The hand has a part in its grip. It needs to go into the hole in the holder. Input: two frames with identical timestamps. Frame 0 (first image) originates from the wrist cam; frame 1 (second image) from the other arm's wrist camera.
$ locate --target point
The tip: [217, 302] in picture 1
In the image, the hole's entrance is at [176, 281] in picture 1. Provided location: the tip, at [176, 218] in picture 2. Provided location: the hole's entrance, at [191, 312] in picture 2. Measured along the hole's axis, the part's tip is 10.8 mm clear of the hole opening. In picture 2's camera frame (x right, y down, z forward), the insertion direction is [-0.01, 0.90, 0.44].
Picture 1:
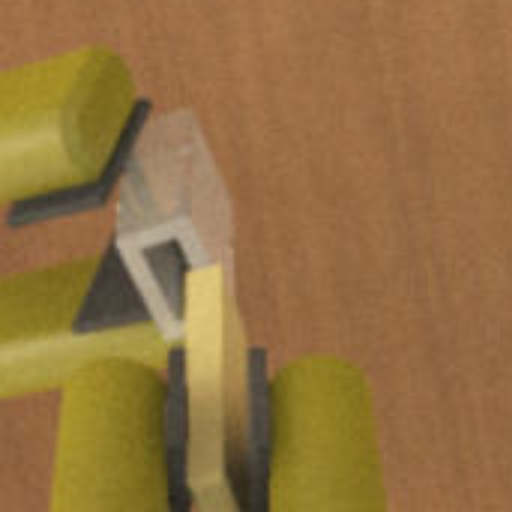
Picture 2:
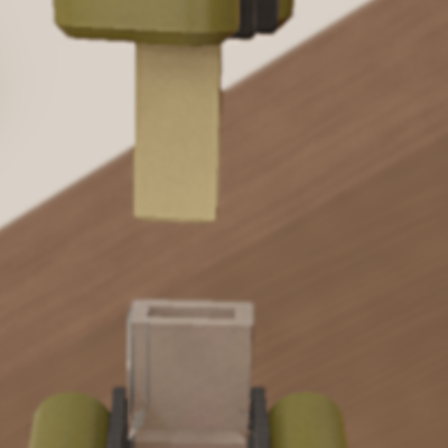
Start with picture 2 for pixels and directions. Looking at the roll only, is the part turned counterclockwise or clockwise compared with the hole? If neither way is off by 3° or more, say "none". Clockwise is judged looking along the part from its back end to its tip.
Clockwise
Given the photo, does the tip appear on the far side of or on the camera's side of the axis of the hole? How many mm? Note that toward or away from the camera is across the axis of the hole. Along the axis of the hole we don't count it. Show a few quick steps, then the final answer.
Picture 2: tip at [176, 218], hole at [191, 312]
Picture 1: tip at [217, 302], hole at [176, 281]
Let g be the gap along the axis, d the offset away from picture 2's camera, and s the offset to the right in picture 2
s ≈ -2.1 mm
In picture 2 it looks 12.2 mm out along the axis: 0.95 g + 0.32 d = 12.2
In picture 1 it looks 4.7 mm across the axis (right is positive): 0.9 d + 0.44 s = 4.7
Solving: g = 10.7 mm, d = 6.2 mm
Answer: Far side, 6.2 mm
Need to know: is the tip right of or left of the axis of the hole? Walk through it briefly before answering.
Tip at [176, 218], hole at [191, 312]
Gap along the axis ≈ 10.8 mm
Pushed straight in, it lands at [176, 297]
Its miss has a component of 15.5 px left
Scale that way ≈ 7.46 px/mm
Offset = 15.5 / 7.46 = 2.1 mm
Answer: Left
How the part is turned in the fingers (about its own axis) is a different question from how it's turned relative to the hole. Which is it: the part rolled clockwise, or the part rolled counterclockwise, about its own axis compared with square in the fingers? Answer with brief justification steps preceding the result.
Across its tip, its midline runs from [142, 217] to [211, 220]
Square in the fingers, that would run from [144, 215] to [209, 223]
So it's rolled about 16° counterclockwise
Answer: Counterclockwise
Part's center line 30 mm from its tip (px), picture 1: [218, 479]
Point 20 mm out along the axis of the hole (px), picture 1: [174, 382]
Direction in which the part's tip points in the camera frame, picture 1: [-0.02, -0.66, 0.75]
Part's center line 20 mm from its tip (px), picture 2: [178, 59]
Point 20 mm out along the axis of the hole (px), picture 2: [193, 157]
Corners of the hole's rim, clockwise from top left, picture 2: [149, 305], [235, 307], [235, 319], [146, 317]
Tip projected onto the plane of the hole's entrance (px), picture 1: [216, 250]
